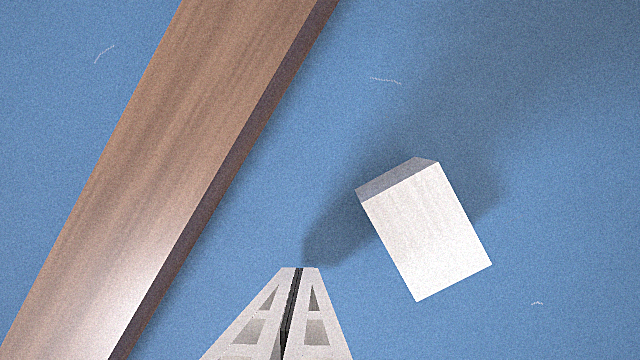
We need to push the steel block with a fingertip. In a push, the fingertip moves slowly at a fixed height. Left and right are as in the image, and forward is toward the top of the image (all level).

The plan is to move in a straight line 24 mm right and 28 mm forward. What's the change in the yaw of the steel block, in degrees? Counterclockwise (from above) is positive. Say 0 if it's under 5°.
-38

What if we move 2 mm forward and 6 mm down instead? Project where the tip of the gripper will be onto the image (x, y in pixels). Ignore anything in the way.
(301, 268)

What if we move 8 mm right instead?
(325, 281)

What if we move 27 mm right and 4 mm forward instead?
(383, 271)
